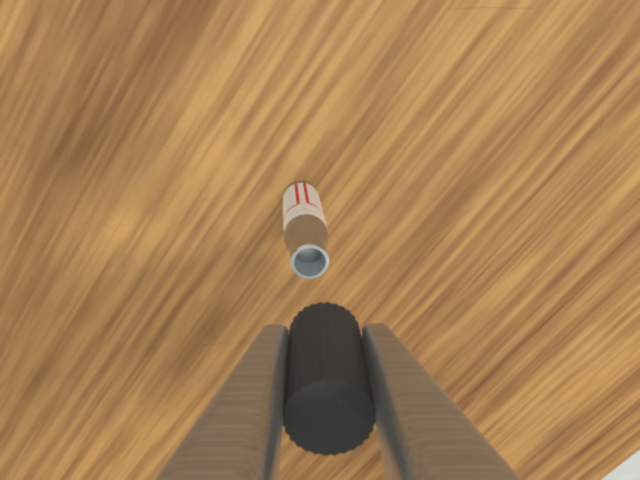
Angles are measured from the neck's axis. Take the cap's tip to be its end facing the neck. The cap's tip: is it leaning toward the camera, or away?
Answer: away
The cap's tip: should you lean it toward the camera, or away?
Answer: toward
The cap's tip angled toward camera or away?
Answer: away
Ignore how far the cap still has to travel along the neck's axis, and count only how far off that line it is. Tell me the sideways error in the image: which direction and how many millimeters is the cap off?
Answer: Right, 1.0 mm
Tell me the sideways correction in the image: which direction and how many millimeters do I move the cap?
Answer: Left, 1.0 mm
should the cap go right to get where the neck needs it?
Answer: no
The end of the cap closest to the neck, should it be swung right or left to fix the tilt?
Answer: It should be swung left.
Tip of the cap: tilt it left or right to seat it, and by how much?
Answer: Left by 3°
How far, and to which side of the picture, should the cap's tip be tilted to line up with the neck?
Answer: 3° to the left
